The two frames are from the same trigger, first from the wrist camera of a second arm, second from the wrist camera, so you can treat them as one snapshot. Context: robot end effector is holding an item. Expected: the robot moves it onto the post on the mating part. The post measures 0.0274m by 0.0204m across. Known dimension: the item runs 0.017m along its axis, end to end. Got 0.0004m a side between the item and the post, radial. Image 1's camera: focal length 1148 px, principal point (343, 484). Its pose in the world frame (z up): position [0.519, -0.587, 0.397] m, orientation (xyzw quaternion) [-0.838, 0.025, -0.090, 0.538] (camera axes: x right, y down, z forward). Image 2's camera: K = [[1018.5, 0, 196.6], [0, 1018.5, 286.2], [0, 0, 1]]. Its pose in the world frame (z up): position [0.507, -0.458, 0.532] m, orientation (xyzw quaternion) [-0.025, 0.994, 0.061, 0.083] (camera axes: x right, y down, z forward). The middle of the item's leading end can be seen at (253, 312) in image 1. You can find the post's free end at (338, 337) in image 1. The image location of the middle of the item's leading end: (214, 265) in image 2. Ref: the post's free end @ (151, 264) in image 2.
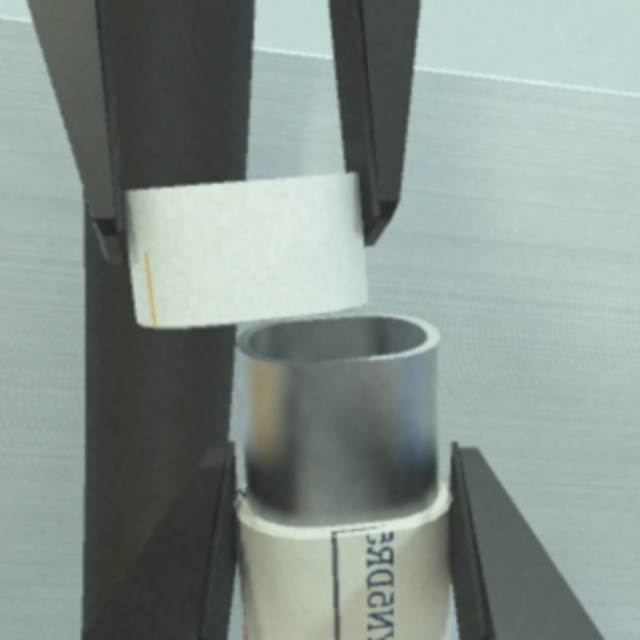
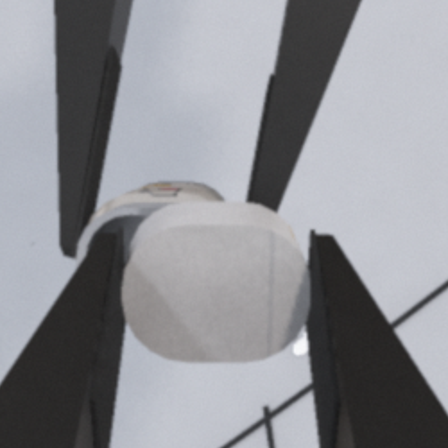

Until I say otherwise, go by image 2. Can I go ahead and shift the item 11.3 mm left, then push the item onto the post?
No. Swing the item's rear end 10° toward the top of the picture, pivoting on its leading end. Then make that move, and push it straight on.
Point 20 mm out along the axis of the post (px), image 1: (334, 187)
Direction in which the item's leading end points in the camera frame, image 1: [0.08, 0.96, 0.26]
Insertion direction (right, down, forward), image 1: [0.02, 0.90, 0.43]
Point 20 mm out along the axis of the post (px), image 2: (144, 277)
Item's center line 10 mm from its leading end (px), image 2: (215, 282)
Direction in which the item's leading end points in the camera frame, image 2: [0.00, -0.30, 0.95]
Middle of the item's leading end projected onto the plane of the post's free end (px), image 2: (214, 263)
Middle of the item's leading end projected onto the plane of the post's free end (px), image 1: (255, 344)
